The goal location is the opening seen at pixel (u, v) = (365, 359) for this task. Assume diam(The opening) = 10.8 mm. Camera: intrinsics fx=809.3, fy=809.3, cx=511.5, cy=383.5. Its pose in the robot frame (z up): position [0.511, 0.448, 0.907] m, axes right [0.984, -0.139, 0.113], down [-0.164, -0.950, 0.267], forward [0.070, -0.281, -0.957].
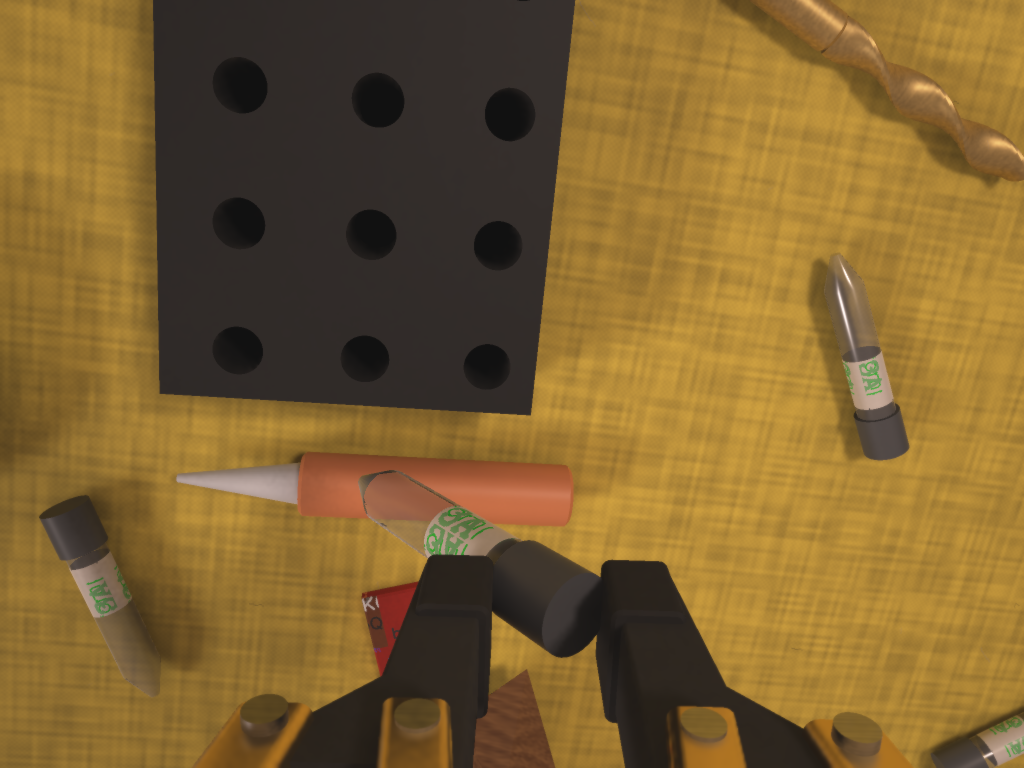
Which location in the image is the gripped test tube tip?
(364,481)
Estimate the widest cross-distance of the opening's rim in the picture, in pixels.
49 px
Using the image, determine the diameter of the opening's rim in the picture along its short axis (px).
46 px
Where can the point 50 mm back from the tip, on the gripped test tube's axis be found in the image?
(529,585)
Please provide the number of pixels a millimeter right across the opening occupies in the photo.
4.5
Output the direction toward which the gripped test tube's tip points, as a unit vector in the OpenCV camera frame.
[-0.62, -0.21, 0.75]
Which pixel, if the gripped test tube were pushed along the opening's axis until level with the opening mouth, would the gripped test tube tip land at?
(372,427)
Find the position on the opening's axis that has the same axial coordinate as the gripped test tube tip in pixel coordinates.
(354,400)
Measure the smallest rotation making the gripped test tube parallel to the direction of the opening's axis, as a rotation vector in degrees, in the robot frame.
[-5, -32, 0]
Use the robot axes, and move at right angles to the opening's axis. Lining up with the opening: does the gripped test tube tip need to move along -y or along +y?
+y
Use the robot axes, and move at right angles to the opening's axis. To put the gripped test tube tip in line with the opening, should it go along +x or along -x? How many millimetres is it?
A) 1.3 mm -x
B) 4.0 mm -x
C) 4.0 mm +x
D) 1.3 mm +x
D
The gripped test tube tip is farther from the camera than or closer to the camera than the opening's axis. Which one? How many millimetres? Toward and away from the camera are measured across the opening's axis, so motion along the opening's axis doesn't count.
Farther, 15.6 mm
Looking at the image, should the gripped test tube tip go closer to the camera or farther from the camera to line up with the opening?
Closer
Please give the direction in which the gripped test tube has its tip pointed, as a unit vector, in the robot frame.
[-0.52, 0.08, -0.85]
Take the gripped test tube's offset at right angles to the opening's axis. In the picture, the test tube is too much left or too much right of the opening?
Too much right
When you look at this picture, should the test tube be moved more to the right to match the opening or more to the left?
left
